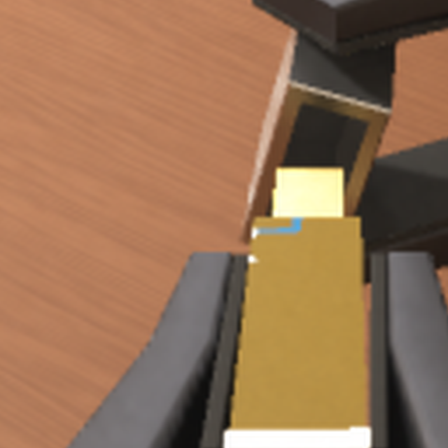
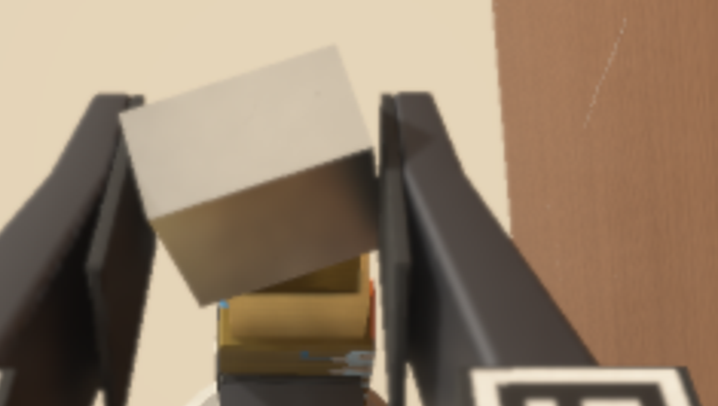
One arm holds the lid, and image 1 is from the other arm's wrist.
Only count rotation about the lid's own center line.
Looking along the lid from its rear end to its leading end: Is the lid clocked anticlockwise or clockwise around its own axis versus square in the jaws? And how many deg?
17° anticlockwise
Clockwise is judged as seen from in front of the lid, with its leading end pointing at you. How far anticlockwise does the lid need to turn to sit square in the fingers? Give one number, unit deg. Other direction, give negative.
17
